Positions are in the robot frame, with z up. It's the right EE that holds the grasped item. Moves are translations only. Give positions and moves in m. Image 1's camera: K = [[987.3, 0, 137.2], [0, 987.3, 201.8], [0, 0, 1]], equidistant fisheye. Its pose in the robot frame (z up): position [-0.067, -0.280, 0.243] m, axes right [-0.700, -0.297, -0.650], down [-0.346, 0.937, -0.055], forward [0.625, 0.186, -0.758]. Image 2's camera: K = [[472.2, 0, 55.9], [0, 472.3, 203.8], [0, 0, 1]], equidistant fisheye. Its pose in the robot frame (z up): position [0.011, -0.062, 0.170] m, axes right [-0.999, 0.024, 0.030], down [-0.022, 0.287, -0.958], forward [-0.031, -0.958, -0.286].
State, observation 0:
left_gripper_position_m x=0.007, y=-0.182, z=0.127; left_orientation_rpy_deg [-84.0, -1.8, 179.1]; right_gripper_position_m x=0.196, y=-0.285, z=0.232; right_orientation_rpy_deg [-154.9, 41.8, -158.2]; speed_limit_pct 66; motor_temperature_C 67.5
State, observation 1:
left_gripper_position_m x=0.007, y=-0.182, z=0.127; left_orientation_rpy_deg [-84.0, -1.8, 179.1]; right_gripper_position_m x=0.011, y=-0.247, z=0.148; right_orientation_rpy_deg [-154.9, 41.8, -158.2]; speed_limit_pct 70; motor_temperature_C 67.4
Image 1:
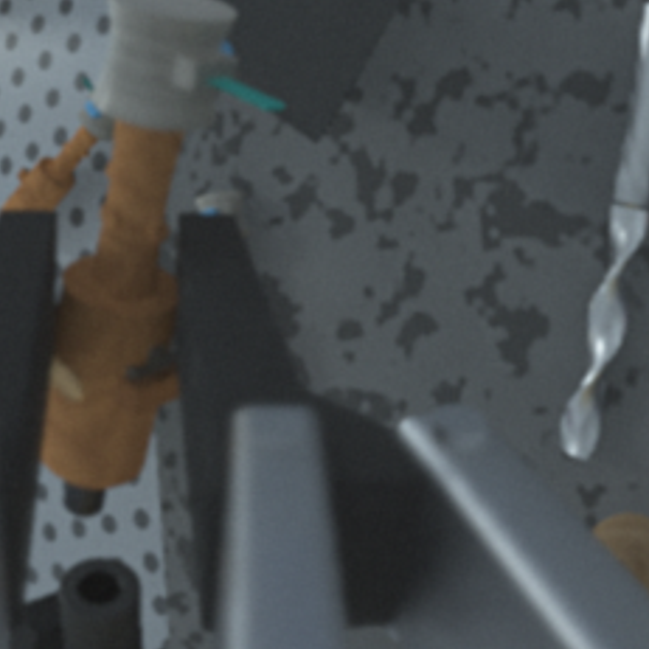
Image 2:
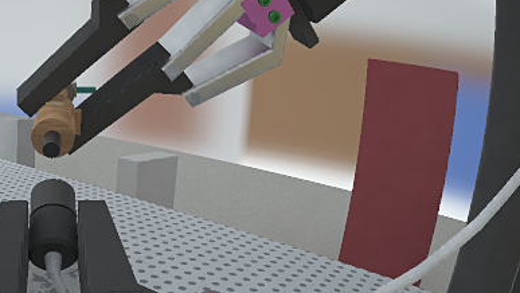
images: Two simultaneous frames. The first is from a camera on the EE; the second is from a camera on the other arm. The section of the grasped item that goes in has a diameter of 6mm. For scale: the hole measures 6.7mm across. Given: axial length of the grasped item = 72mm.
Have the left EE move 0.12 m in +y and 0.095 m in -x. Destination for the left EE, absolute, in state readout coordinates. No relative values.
x=-0.088, y=-0.062, z=0.127

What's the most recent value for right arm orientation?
[-154.9, 41.8, -158.2]
